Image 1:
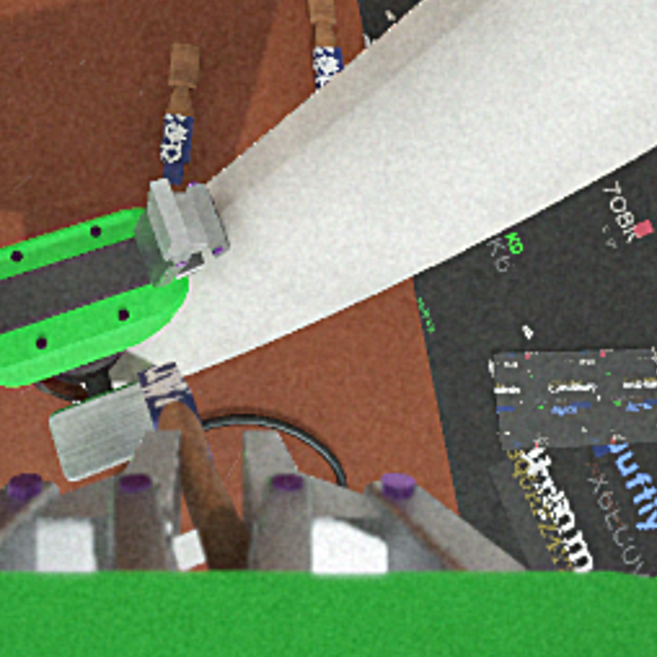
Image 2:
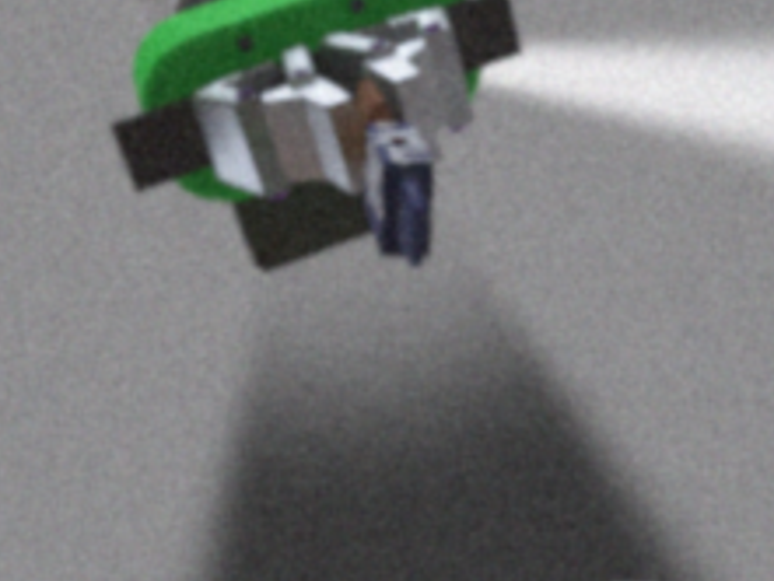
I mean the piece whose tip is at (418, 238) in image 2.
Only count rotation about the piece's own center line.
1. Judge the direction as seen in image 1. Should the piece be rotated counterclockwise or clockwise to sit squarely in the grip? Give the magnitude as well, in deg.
clockwise, 17°
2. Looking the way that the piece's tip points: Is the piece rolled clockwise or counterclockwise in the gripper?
counterclockwise
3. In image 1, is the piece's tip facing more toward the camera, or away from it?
away
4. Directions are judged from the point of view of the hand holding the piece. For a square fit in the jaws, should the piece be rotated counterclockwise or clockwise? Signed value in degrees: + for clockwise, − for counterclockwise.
+17
